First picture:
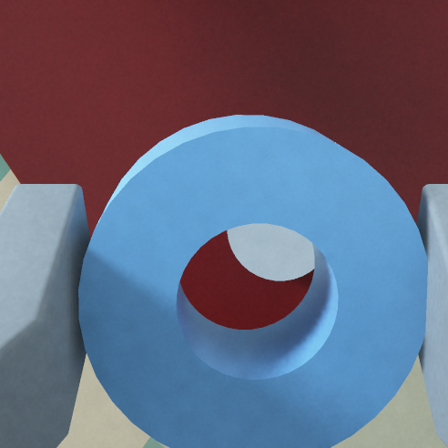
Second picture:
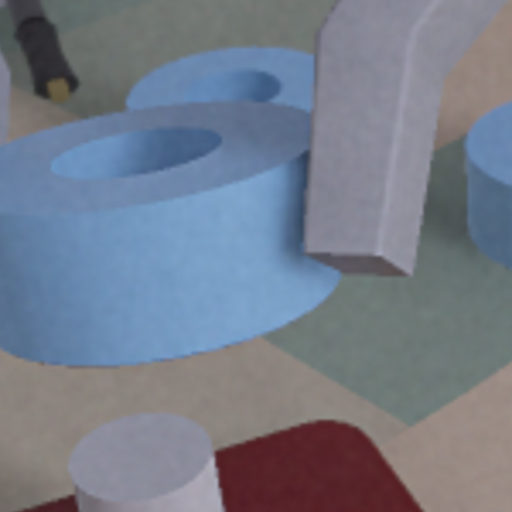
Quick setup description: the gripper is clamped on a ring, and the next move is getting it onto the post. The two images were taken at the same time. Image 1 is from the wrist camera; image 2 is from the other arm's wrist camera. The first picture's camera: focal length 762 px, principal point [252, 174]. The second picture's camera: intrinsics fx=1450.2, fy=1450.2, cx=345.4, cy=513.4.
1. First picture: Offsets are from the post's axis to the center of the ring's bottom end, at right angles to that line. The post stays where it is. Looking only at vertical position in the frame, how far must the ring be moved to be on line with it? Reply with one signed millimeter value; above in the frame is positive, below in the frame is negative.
+3.7 mm

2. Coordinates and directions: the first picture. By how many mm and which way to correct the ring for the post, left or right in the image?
5.1 mm right

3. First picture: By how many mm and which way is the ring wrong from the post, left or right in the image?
5.1 mm left

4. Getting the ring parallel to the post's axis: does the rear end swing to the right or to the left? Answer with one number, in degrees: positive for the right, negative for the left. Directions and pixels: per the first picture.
-5

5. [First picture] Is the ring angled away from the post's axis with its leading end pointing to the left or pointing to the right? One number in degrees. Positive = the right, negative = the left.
-5

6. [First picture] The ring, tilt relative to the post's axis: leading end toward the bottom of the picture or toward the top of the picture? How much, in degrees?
Up, 10°

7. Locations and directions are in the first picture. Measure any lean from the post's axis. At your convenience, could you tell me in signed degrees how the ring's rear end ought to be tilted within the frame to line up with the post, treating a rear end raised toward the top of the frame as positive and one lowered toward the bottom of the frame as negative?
+10°
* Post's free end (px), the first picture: [280, 227]
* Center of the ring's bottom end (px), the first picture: [246, 264]
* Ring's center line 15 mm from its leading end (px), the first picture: [257, 301]
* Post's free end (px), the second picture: [140, 455]
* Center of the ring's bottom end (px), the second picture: [164, 293]
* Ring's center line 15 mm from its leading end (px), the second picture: [137, 157]
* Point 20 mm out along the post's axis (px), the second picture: [109, 309]
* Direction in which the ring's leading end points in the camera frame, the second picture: [0.12, 0.87, 0.48]
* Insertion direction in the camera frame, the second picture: [0.08, 0.76, 0.64]
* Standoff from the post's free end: 20.0 mm
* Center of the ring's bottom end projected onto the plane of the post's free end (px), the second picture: [191, 439]
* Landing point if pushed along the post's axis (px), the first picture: [247, 251]

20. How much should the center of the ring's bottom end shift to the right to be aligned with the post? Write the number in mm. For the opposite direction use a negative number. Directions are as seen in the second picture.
-6.2

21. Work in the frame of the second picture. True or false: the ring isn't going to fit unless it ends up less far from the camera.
True

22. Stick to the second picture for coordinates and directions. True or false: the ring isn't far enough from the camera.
False
